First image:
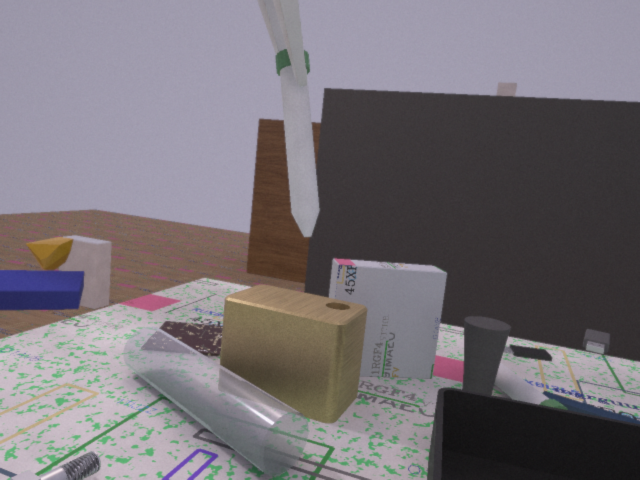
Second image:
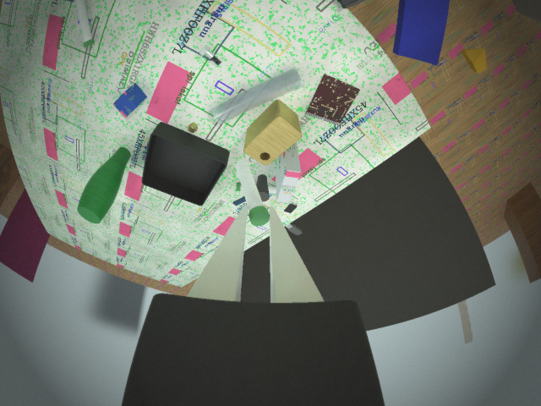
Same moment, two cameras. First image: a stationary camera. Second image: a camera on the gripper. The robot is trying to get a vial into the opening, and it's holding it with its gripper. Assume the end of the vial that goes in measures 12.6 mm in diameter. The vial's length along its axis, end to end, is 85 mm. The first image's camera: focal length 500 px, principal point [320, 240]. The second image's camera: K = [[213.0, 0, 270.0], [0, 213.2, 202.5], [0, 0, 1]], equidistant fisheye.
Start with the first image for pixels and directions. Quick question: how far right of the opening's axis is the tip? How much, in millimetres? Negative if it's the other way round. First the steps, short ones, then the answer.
Tip at [307, 236], opening at [338, 306]
Gap along the axis ≈ 39.5 mm
Pushed straight in, it lands at [299, 321]
Its miss has a component of 36.7 px left
Scale that way ≈ 2.03 px/mm
Offset = 36.7 / 2.03 = 18.1 mm
Answer: -18.1
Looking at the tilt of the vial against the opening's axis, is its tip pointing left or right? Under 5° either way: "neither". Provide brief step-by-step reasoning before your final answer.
Tip at [307, 236]
50 mm back along its center line: [298, 129]
If it were straight, that would be at [318, 123]
The difference has a component of 21.4 px left
At about 2.23 px/mm, that's 21.4 / 2.23 = 9.6 mm
Its rear end leans asin(9.6 / 50) = 11° that way, so its tip points right
Answer: right
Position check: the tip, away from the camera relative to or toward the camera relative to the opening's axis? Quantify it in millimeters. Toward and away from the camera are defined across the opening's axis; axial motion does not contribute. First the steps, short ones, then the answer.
The first image: tip at [307, 236], opening at [338, 306]
The second image: tip at [239, 159], opening at [265, 156]
Let g be the gap along the axis, d the offset away from the first image's camera, and s the offset to the right in the first image
s ≈ -18.1 mm
In the first image it looks 29.2 mm out along the axis: 0.96 g + 0.26 d + 0.01 s = 29.2
In the second image it looks -26.5 mm across the axis (right is positive): 0.95 d - 0.3 s = -26.5
Solving: g = 39.7 mm, d = -33.6 mm
Answer: toward, 33.6 mm
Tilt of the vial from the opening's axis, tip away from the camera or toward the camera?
toward
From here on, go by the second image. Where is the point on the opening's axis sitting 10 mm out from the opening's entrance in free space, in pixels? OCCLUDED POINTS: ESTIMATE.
[264, 161]
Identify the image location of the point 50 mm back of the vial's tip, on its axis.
[250, 190]
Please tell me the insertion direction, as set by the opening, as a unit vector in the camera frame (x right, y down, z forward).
[0.00, -0.79, 0.62]
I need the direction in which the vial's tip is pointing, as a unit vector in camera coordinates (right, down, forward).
[-0.29, -0.69, 0.66]
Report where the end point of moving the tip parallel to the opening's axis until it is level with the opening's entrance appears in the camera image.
[243, 138]
